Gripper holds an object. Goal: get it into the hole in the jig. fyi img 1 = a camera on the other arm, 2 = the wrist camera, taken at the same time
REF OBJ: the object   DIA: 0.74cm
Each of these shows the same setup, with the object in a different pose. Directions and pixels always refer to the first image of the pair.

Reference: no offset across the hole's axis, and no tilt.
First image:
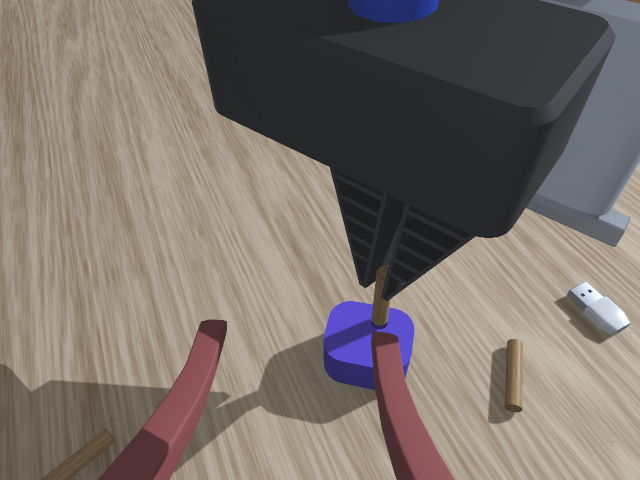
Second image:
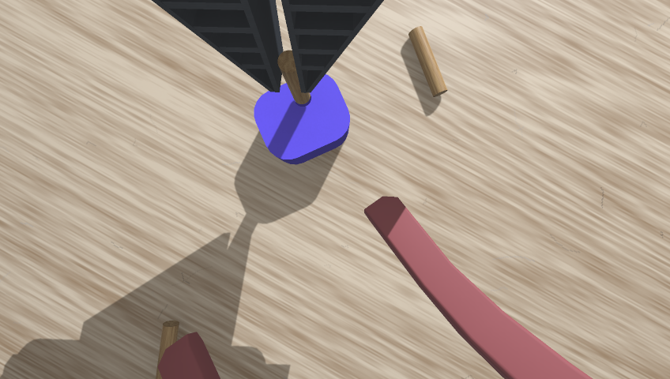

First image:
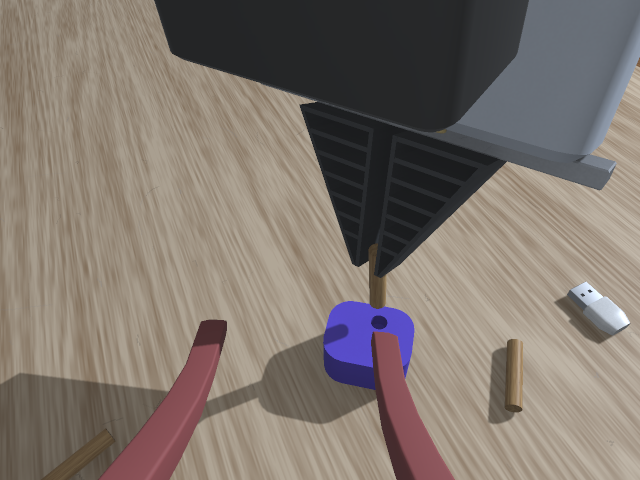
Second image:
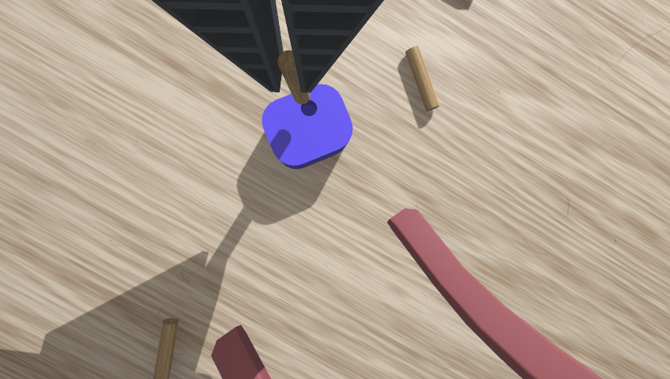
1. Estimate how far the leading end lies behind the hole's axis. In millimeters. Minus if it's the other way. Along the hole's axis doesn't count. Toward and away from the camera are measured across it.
3.1
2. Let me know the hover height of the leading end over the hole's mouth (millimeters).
11.5

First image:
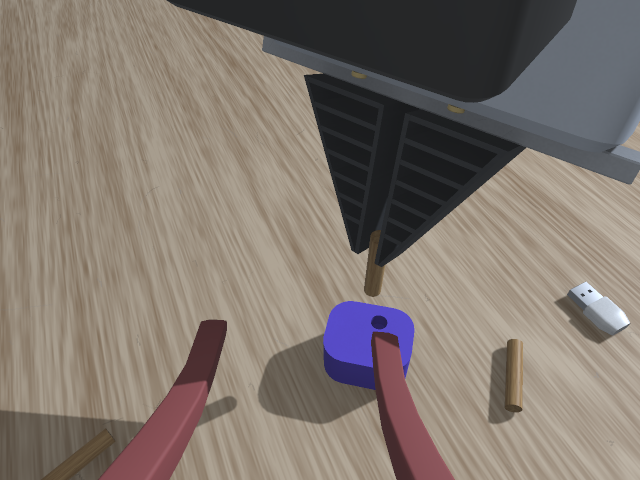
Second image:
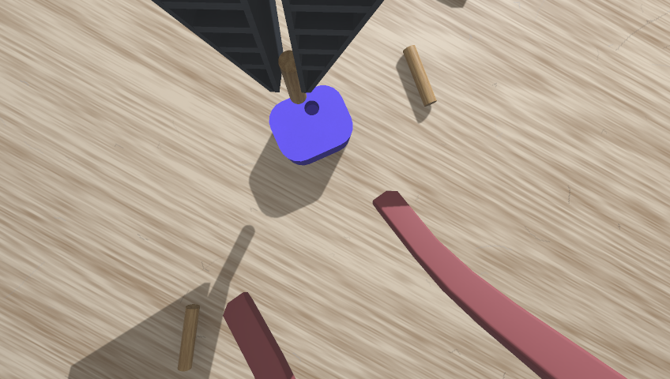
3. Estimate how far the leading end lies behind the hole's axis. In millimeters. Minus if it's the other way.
0.8
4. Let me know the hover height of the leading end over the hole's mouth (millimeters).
23.6

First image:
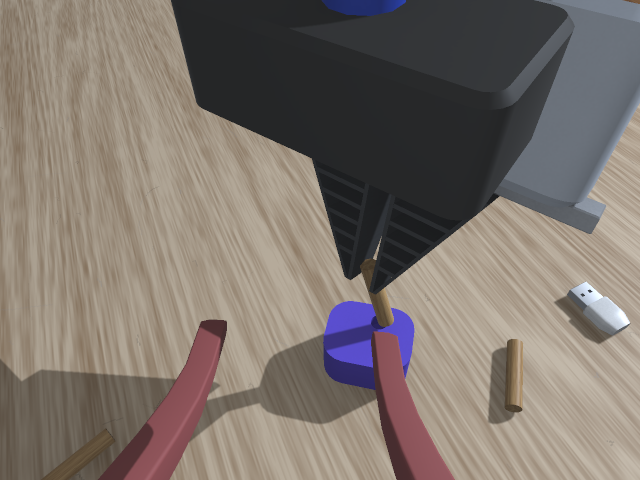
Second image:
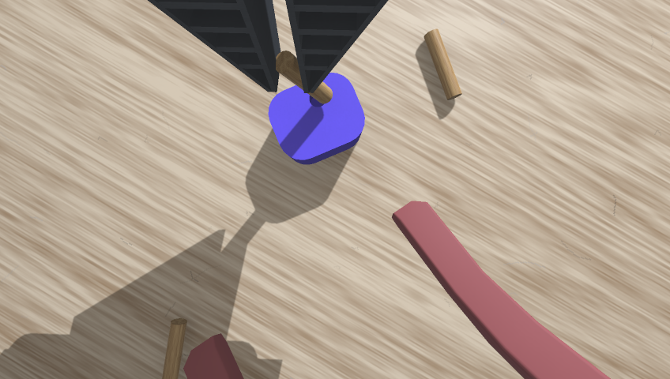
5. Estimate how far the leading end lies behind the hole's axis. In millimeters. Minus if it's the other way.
-1.3
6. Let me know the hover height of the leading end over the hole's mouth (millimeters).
4.2
